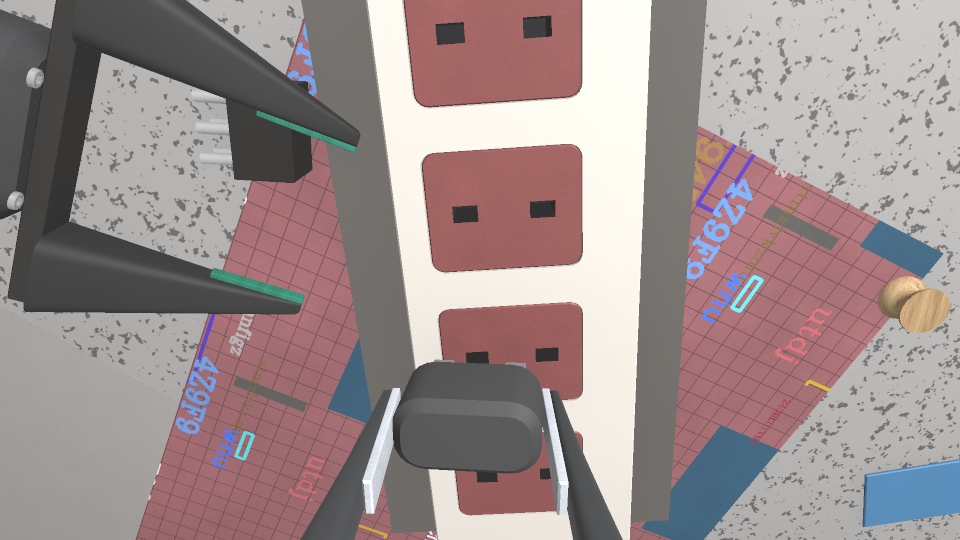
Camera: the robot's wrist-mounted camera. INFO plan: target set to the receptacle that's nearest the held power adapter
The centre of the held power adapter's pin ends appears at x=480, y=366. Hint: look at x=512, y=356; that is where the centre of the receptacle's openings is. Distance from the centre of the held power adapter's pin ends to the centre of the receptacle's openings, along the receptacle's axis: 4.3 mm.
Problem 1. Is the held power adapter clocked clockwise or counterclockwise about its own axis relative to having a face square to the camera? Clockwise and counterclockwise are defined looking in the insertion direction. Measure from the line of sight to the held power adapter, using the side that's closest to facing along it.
Counterclockwise
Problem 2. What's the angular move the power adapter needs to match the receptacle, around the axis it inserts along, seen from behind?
4 degrees counterclockwise
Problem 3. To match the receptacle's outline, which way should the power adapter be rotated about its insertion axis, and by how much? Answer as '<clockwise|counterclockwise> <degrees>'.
counterclockwise 4
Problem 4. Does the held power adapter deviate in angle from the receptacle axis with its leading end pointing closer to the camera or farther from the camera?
Farther
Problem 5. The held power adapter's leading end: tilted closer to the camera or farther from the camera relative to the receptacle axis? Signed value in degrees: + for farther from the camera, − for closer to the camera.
5
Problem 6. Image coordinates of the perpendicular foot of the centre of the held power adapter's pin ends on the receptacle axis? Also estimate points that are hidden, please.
x=512, y=364
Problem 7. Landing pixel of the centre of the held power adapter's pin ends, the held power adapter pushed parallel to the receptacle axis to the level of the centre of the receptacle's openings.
x=480, y=359
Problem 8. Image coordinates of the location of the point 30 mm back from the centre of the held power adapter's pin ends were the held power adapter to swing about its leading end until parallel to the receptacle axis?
x=478, y=428
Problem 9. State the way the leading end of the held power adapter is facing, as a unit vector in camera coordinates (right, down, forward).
[0.09, -0.30, 0.95]
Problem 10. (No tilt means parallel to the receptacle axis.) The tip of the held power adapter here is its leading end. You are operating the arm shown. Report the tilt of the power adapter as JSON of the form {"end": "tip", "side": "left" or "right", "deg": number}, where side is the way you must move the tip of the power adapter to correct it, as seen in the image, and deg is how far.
{"end": "tip", "side": "left", "deg": 4}
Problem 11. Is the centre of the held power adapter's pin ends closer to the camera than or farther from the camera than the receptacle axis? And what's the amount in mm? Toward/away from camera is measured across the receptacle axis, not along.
Farther, 0.5 mm
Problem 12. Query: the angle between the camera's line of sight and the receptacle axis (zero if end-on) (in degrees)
31°
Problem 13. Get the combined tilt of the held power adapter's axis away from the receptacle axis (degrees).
7°
